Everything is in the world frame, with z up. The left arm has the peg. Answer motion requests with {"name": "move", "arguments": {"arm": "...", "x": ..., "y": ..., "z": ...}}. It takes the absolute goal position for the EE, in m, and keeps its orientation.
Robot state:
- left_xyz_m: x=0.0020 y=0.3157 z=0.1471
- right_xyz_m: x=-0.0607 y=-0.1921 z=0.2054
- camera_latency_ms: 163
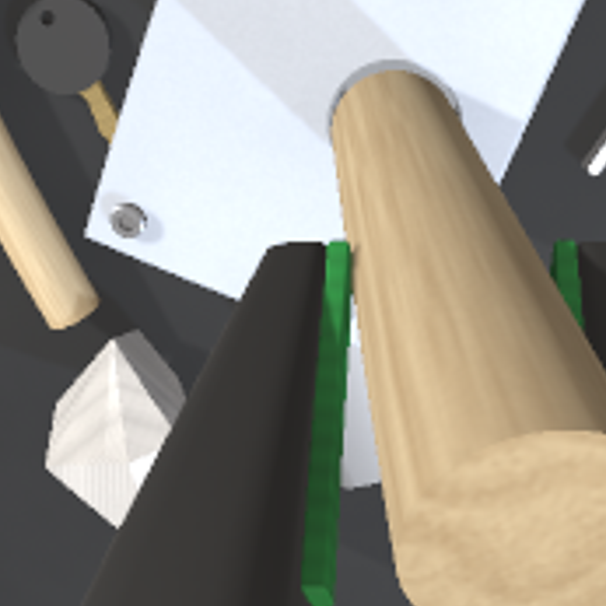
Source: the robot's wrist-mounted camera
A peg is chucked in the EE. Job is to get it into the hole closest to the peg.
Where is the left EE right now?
x=0.0020 y=0.3157 z=0.1471

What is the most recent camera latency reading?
163 ms
